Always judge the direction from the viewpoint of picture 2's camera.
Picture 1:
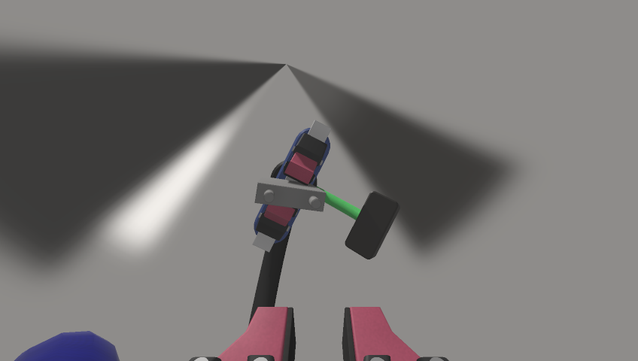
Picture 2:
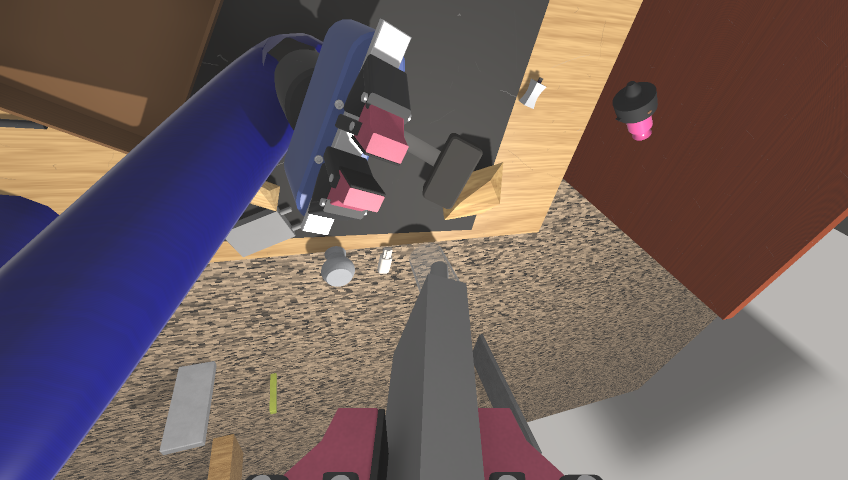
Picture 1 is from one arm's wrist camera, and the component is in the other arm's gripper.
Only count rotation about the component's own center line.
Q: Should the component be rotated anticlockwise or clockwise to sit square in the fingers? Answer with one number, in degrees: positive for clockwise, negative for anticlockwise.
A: -17
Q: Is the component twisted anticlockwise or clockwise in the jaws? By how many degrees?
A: clockwise, 17°
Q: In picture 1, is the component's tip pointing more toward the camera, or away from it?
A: toward
